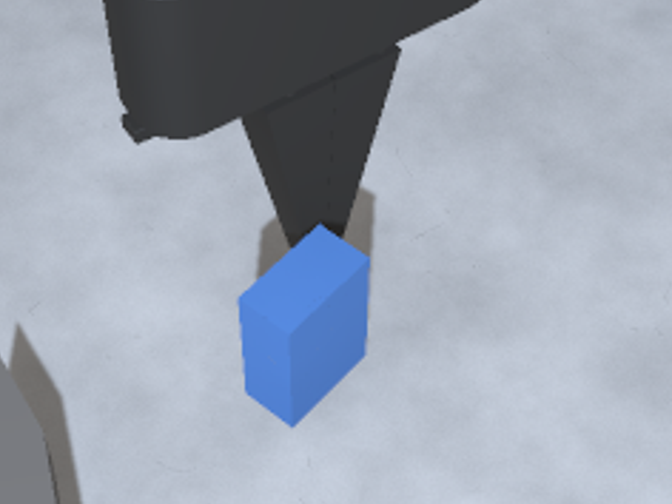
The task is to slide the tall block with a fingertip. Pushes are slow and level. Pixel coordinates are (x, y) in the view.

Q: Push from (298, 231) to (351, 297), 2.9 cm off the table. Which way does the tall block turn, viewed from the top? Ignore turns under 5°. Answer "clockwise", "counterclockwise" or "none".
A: clockwise
